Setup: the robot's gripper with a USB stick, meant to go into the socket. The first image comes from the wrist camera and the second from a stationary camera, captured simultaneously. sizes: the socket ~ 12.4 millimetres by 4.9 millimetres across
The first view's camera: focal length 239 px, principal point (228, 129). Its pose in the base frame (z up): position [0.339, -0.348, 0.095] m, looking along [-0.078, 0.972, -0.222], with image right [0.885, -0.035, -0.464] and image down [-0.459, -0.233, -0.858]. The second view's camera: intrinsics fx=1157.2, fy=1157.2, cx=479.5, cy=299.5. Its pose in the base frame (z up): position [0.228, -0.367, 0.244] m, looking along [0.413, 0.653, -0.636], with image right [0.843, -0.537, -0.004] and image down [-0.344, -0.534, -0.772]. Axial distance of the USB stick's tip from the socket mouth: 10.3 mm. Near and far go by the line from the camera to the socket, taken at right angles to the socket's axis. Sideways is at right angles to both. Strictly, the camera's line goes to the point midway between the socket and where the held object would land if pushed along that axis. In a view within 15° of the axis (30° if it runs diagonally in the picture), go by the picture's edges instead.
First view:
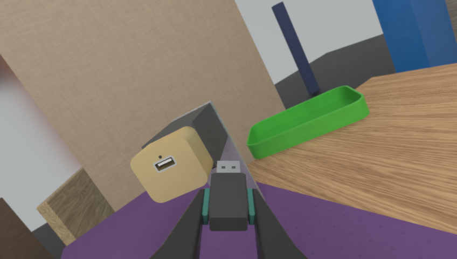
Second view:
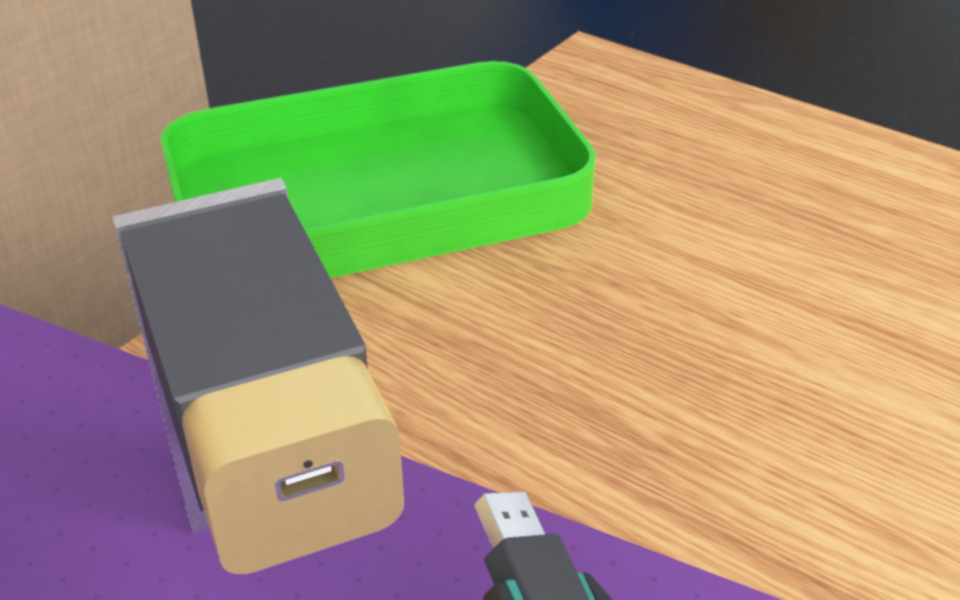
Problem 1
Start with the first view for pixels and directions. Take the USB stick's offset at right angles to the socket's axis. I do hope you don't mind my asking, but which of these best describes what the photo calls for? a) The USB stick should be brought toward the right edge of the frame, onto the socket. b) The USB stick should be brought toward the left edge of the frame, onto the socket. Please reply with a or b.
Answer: b

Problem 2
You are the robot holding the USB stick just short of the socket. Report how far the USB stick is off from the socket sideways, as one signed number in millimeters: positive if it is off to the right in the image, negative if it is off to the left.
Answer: +31.5 mm

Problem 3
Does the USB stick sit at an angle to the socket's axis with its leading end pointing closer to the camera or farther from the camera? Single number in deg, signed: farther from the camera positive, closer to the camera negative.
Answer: -9

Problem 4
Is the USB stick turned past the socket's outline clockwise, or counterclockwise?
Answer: clockwise

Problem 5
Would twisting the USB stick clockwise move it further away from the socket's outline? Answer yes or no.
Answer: Yes

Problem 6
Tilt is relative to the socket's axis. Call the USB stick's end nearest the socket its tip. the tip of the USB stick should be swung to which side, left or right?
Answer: right

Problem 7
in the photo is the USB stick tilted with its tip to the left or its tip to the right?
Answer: left

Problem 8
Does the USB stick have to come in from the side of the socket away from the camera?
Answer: No

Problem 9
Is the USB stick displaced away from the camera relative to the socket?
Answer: No
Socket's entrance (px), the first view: (164, 164)
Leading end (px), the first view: (228, 163)
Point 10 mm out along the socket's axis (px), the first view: (158, 171)
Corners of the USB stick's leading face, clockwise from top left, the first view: (217, 160), (239, 160), (239, 167), (217, 167)
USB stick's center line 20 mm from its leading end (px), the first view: (228, 191)
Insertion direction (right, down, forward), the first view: [0.11, -0.30, 0.95]
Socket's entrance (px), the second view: (310, 480)
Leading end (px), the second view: (499, 497)
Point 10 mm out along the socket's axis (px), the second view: (324, 515)
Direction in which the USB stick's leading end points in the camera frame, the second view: [-0.37, -0.76, 0.54]
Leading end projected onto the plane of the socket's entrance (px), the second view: (481, 465)
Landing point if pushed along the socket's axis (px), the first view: (230, 156)

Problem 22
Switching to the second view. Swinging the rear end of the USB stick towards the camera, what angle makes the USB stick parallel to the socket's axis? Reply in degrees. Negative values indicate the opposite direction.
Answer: 14

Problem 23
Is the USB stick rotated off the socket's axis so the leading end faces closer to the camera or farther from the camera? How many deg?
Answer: 14° closer
